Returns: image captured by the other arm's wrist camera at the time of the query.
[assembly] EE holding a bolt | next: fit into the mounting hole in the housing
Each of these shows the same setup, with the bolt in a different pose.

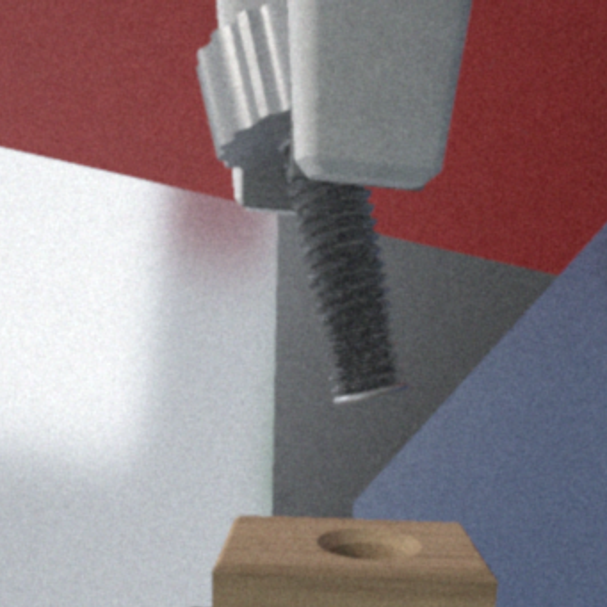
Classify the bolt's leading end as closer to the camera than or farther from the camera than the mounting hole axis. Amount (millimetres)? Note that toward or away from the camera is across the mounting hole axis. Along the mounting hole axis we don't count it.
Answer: 2 mm closer
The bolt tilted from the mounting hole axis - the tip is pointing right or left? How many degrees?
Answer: 15° right
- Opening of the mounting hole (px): (368, 543)

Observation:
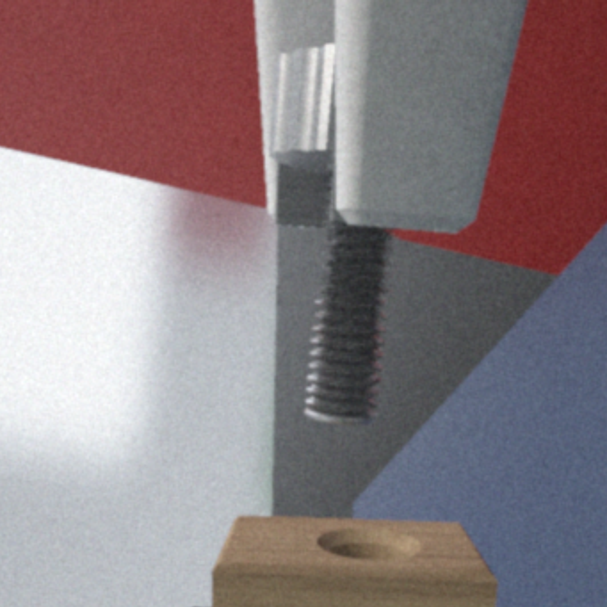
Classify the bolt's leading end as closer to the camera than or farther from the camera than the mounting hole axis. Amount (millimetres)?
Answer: 5 mm farther
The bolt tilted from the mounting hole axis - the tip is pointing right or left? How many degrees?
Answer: 4° left
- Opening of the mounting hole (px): (368, 543)

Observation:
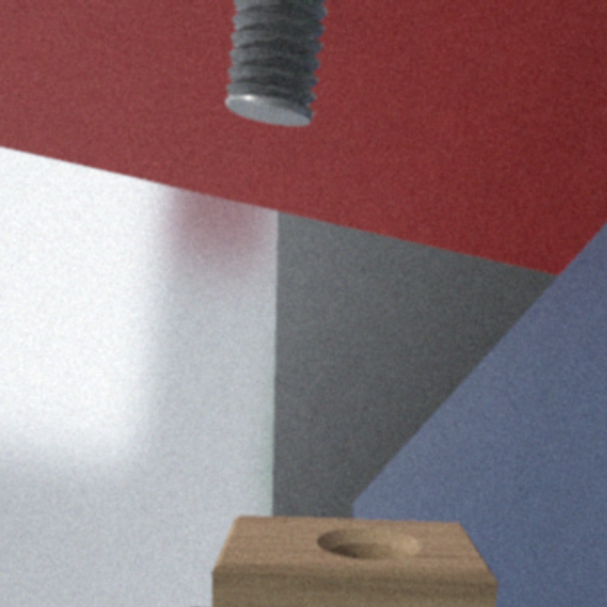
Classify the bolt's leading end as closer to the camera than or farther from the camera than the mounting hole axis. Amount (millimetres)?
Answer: 5 mm closer
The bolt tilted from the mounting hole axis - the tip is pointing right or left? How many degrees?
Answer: 6° left
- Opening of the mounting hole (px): (368, 543)
